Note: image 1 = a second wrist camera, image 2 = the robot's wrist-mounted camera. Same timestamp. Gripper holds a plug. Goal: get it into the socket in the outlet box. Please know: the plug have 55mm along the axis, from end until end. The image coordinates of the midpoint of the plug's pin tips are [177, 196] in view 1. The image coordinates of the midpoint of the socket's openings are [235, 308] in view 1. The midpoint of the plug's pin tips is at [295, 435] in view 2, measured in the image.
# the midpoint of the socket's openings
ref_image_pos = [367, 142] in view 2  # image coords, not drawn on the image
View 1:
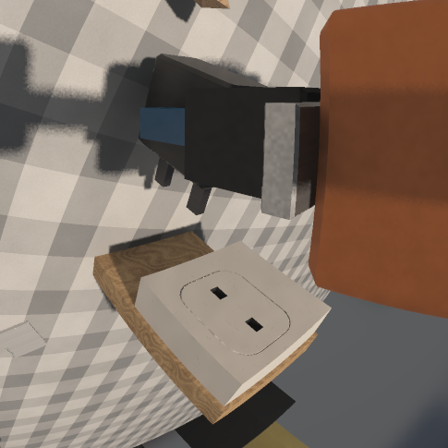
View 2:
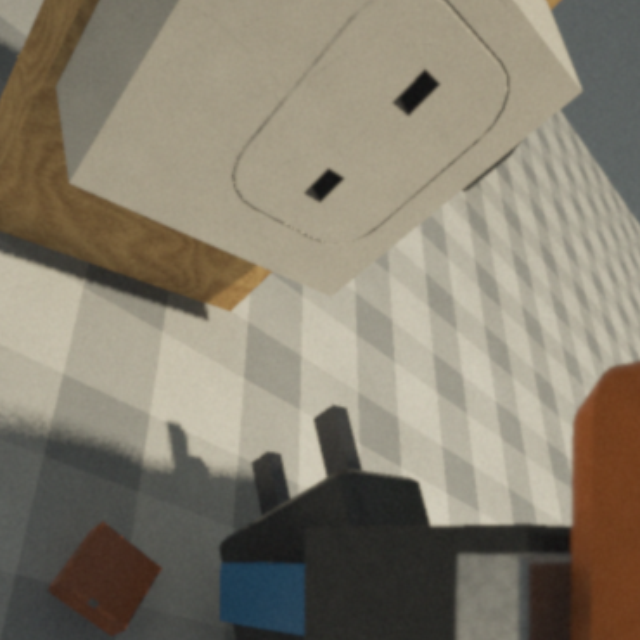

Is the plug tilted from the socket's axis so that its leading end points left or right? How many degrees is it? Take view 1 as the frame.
1° left
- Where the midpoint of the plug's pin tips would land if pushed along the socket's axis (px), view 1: [161, 258]
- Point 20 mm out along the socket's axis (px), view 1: [251, 277]
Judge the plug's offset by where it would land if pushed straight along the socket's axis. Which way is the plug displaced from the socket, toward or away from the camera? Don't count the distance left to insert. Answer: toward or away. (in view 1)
away
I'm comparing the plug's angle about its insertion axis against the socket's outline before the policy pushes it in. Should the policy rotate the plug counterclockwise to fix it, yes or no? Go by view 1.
No.
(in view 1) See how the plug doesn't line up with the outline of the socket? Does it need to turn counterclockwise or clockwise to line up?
clockwise
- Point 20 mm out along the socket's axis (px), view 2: [394, 237]
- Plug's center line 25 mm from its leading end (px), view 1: [192, 143]
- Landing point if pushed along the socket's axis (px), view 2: [264, 293]
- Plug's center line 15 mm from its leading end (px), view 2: [310, 499]
